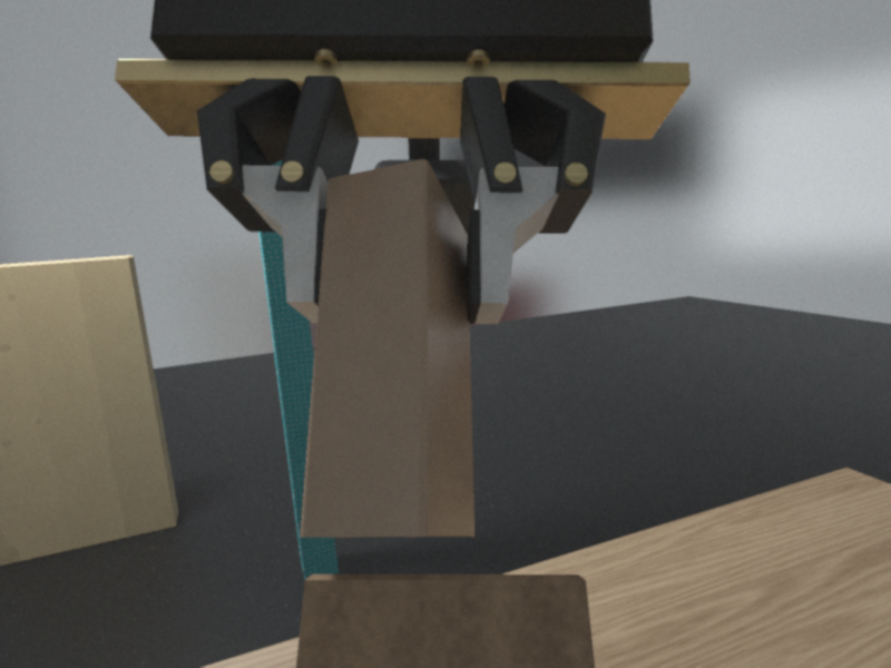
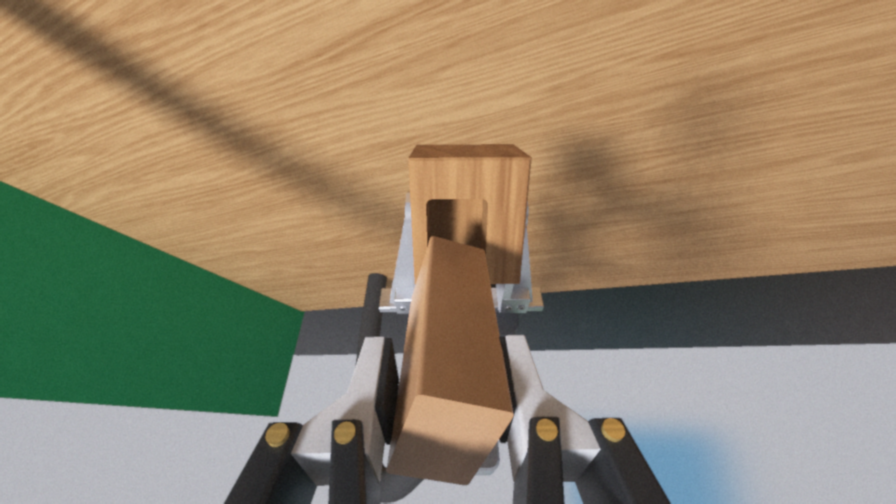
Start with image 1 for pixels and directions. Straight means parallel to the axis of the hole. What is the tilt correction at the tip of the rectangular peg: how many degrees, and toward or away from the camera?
6° toward the camera
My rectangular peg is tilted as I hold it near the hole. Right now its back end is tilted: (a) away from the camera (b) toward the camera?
b
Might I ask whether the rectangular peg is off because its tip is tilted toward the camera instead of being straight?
No
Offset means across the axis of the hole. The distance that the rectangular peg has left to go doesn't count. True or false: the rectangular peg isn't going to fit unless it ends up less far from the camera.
False
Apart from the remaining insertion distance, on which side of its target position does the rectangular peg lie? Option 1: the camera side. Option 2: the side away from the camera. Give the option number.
1
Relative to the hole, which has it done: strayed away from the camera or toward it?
toward
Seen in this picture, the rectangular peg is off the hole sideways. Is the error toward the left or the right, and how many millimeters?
Toward the left, 5.3 mm
